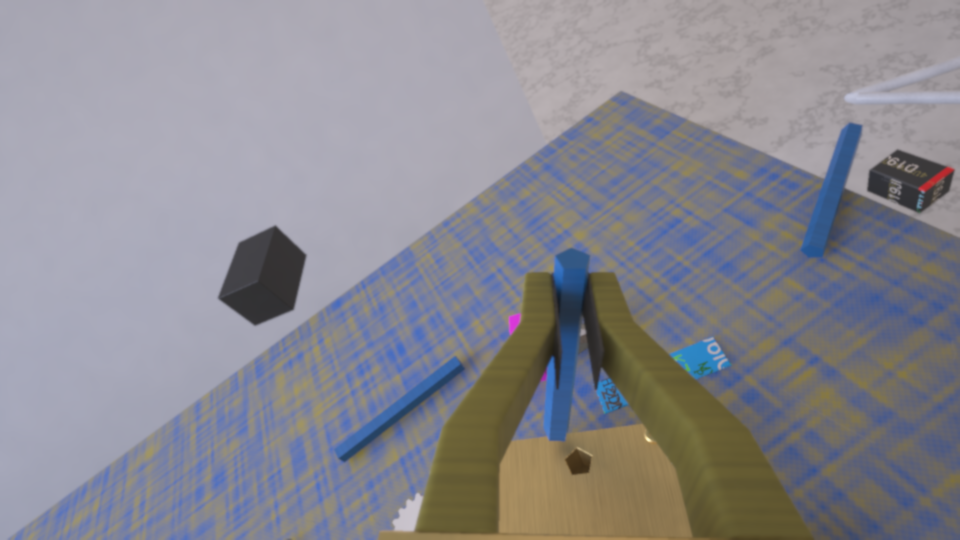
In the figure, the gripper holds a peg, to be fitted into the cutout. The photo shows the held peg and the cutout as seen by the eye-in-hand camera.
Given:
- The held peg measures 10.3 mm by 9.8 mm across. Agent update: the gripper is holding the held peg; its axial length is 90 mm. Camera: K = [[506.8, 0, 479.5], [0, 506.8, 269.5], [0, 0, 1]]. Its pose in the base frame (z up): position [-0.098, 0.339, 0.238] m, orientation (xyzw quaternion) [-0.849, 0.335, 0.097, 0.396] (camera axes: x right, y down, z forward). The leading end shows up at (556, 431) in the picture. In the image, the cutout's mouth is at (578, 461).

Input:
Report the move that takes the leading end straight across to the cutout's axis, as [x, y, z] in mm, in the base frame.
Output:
[0.0, -11.7, -0.9]
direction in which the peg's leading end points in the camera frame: [0.04, 0.76, 0.65]
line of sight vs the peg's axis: 32 degrees
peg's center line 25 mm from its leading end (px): (559, 394)

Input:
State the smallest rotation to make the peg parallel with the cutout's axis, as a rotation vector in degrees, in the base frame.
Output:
[-2, -16, -1]
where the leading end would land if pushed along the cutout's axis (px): (560, 440)

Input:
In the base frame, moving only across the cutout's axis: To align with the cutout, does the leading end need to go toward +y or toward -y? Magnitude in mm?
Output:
-y, 11.7 mm

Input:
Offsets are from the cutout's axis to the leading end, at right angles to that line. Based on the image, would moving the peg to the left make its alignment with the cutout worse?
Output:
Yes

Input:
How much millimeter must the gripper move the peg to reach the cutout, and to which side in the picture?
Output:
3.4 mm to the right
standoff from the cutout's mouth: 8.9 mm
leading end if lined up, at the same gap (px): (575, 453)

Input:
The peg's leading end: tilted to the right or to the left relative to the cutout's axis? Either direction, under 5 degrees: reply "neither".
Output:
left

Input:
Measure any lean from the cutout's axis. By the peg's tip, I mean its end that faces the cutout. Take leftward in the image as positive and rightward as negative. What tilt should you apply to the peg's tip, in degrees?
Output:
-16°
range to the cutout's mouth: 22.2 cm
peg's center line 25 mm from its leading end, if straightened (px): (543, 403)

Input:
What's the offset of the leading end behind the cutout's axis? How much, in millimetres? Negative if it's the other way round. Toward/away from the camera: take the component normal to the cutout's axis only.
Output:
11.3

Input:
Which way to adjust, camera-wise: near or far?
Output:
Near.

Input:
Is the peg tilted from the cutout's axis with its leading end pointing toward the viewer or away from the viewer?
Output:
toward

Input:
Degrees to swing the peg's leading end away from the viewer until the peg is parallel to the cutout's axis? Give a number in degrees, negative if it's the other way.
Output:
3

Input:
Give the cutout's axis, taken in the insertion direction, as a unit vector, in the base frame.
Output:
[-0.12, 0.08, -0.99]
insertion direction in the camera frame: [0.30, 0.64, 0.71]
